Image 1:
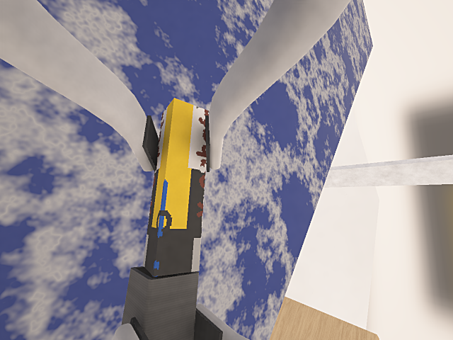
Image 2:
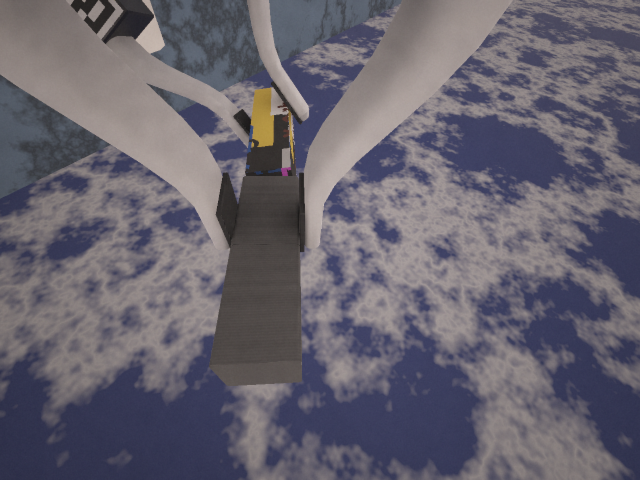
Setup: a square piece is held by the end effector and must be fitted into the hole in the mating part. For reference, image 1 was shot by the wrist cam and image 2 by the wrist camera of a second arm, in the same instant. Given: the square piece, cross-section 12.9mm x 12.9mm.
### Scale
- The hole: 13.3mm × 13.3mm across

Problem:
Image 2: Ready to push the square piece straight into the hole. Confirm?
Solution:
No. Turn the square piece 8° counterclockwise, as seen from its tail end. Move the square piece 3 mm to the far side. Then guide it straight in.
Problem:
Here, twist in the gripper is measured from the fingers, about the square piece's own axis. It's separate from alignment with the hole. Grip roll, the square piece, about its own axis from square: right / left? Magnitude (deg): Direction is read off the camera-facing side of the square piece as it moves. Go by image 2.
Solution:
28° right
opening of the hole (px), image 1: [164, 270]
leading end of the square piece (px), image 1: [170, 268]
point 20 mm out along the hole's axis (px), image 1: [172, 204]
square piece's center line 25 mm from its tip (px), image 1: [178, 185]
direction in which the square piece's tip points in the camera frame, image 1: [-0.04, 0.97, -0.23]
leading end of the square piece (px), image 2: [272, 187]
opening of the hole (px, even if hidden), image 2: [272, 196]
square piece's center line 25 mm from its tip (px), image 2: [273, 140]
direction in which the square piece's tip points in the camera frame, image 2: [0.09, 0.78, -0.61]
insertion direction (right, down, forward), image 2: [0.06, 0.78, -0.63]
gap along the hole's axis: 1 mm
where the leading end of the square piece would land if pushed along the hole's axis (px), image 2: [272, 189]
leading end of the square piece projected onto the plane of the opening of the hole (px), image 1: [169, 271]
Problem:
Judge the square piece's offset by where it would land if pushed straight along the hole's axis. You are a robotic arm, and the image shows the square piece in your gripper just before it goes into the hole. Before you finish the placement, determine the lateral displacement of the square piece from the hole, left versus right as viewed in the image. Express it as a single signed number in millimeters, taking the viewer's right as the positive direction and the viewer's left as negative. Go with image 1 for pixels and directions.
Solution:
+1 mm
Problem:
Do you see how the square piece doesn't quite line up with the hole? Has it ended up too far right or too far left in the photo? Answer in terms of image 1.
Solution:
It's ended up too far right.
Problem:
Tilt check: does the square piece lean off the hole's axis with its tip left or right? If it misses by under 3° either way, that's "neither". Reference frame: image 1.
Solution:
neither
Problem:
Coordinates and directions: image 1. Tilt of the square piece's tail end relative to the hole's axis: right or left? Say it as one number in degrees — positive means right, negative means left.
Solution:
-1
